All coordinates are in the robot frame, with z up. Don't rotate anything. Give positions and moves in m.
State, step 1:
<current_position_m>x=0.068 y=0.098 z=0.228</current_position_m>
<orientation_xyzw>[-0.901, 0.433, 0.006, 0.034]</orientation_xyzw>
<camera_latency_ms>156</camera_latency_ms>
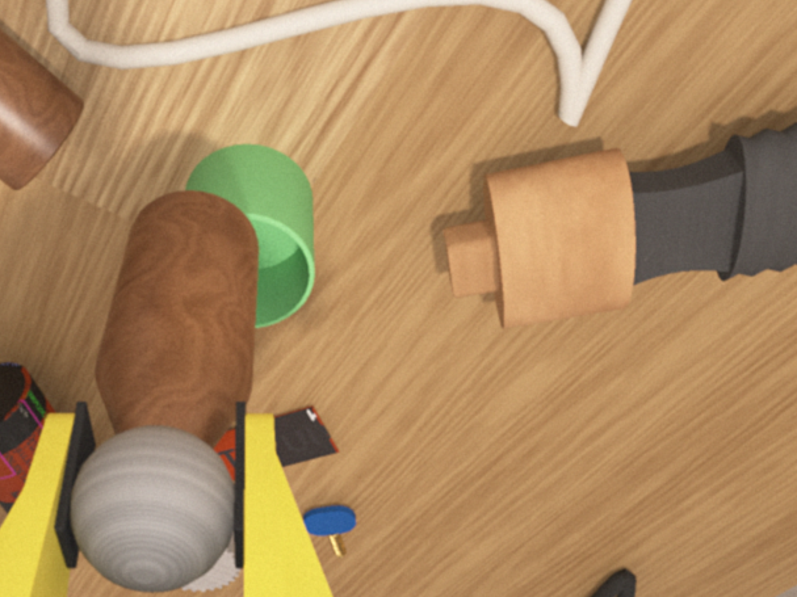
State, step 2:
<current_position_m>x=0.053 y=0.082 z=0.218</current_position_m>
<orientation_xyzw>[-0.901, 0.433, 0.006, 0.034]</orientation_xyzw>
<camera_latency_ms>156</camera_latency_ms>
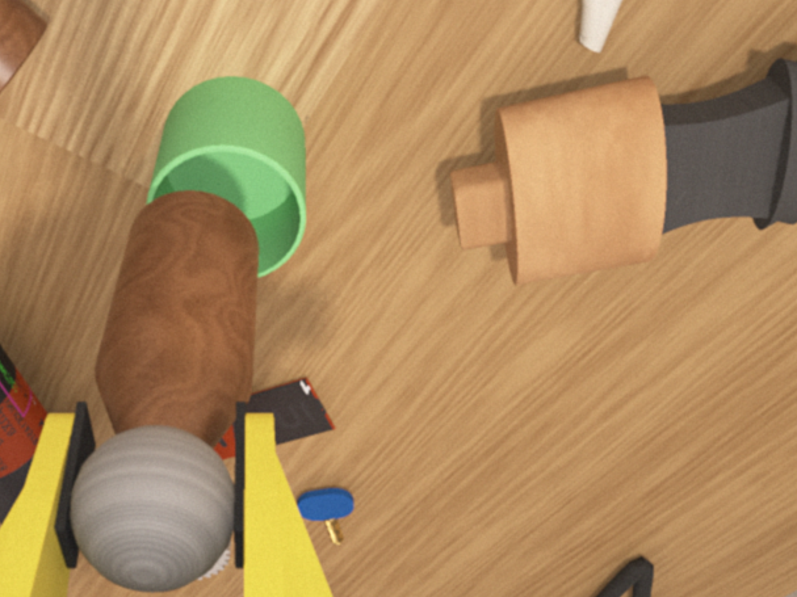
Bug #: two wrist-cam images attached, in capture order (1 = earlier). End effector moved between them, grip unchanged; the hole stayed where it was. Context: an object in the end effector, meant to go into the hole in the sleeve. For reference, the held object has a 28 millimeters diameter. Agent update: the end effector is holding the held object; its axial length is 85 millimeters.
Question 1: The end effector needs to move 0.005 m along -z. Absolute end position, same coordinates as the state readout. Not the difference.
x=0.053 y=0.082 z=0.213
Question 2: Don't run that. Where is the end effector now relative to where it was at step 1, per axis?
x=-0.015 y=-0.016 z=-0.010
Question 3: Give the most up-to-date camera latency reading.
156 ms
